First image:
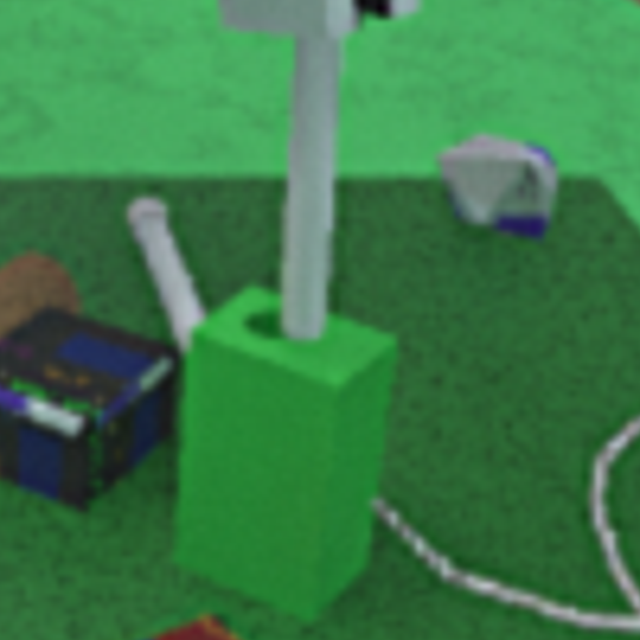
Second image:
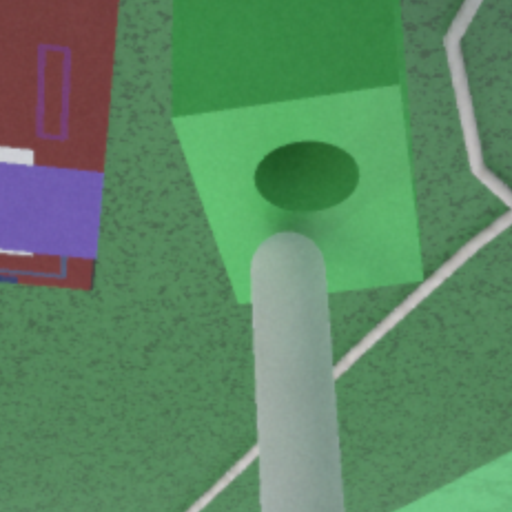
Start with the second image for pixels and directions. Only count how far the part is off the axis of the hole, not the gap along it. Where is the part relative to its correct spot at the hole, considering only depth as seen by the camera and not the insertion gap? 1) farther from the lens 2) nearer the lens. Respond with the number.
1
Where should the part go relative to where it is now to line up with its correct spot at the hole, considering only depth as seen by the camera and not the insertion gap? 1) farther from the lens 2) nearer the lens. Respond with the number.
2
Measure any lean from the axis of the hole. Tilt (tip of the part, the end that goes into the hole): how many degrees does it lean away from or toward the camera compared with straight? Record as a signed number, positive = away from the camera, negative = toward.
3.5°
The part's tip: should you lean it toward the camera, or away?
toward
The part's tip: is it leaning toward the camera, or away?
away
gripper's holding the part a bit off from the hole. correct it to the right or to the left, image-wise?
to the right
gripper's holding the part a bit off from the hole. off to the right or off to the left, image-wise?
to the left
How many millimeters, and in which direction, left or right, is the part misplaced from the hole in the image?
2.4 mm, left
